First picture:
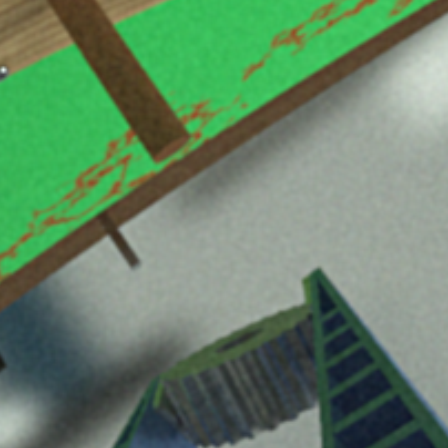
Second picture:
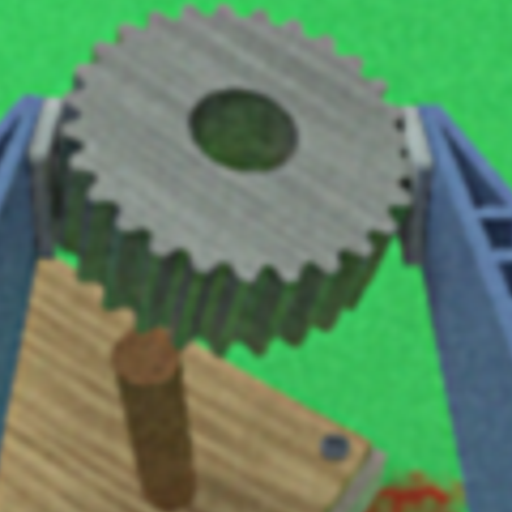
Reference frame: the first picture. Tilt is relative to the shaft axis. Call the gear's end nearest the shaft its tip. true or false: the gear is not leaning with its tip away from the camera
true
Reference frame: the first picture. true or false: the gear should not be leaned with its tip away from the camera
false
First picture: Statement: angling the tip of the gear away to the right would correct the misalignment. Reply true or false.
false
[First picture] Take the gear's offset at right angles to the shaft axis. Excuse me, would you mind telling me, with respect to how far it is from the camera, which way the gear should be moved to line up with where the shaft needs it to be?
Farther from the camera
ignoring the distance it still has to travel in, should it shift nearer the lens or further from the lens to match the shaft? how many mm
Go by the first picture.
further from the lens, 1.3 mm
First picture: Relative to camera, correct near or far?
Far
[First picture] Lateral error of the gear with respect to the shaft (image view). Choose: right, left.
Left
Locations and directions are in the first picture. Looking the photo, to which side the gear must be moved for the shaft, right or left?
Right
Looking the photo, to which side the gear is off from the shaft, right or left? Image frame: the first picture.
Left
